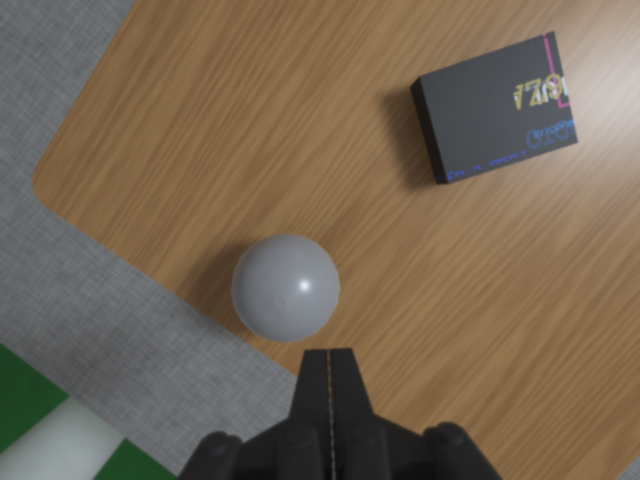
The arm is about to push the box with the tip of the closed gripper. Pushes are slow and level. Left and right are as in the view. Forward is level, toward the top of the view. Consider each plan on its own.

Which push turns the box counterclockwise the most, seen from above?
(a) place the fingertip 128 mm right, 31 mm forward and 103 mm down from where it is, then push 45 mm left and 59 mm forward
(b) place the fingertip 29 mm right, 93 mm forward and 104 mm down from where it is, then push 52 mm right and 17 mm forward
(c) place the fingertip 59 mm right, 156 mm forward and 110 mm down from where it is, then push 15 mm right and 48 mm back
(c)
